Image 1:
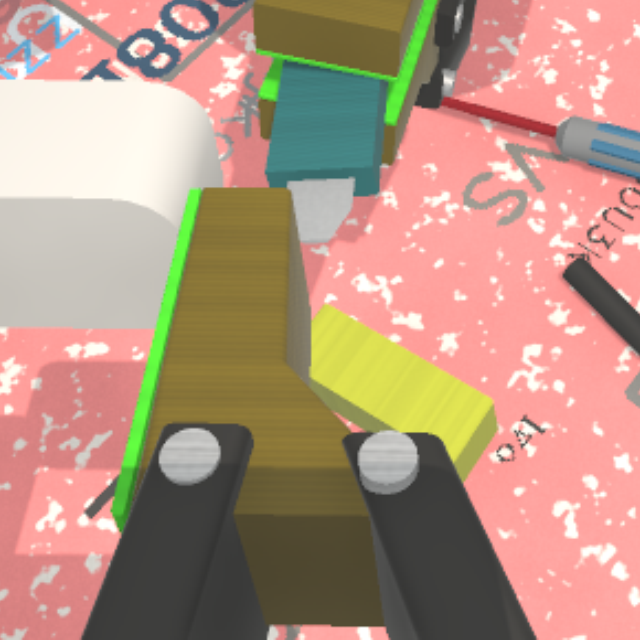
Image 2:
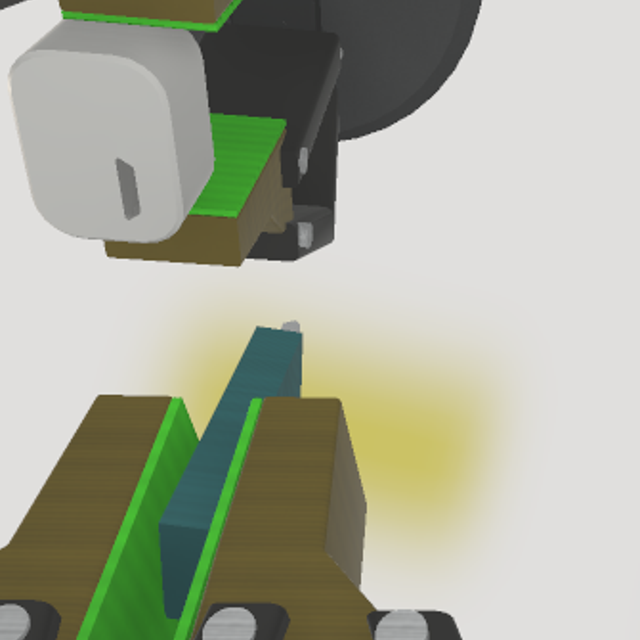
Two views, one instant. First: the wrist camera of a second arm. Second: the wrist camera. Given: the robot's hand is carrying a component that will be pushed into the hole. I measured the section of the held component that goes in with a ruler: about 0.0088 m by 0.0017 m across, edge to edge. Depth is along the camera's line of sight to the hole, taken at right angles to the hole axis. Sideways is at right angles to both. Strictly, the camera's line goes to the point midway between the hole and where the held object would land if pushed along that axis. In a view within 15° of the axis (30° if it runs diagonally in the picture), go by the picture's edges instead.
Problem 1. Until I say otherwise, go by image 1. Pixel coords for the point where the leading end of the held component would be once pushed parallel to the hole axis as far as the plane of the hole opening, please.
[306, 301]
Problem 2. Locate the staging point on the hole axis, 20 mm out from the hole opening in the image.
[179, 42]
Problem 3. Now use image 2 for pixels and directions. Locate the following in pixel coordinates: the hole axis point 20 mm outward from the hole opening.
[71, 268]
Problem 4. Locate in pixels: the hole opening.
[128, 190]
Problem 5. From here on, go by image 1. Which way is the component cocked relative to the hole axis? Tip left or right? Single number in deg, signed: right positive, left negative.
1
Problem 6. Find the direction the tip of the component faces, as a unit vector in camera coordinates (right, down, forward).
[0.00, 0.73, -0.68]
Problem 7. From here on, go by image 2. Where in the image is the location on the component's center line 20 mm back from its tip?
[256, 425]
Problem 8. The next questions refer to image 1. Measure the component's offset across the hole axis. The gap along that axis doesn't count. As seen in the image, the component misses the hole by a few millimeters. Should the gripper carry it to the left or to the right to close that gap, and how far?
To the left, 20.6 mm
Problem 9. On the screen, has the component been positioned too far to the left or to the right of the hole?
It has been positioned too far to the right.
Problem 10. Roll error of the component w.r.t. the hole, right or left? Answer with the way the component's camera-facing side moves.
Left
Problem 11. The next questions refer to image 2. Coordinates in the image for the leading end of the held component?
[297, 332]
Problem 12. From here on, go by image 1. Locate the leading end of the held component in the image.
[315, 241]
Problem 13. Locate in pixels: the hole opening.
[143, 167]
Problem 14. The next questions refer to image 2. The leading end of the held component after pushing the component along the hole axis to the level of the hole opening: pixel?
[310, 295]
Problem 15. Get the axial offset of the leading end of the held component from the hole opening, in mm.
9.1
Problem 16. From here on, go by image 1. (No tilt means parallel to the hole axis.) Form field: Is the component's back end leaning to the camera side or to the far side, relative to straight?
The back end leans 2° to the camera side.
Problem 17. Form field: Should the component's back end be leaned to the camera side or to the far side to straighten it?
The back end should be leaned 2° to the far side.
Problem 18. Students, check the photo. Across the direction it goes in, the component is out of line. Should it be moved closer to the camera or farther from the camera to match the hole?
Closer
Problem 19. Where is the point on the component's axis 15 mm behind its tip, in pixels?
[326, 151]
